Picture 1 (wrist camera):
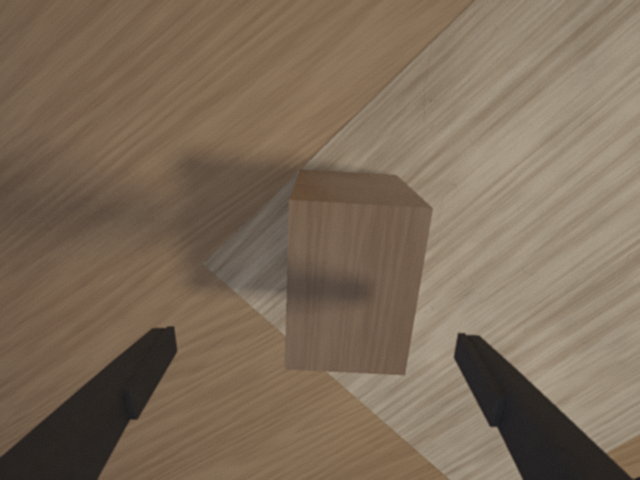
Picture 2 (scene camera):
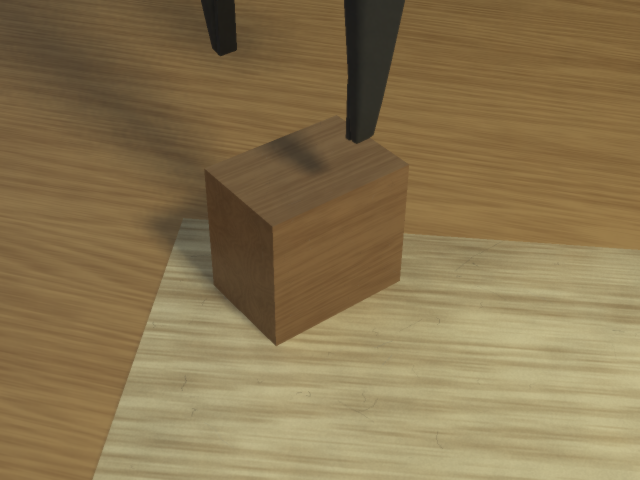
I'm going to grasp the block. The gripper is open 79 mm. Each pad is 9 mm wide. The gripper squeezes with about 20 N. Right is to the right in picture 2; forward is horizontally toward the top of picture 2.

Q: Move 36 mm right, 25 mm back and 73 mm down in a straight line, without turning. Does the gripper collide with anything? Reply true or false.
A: true
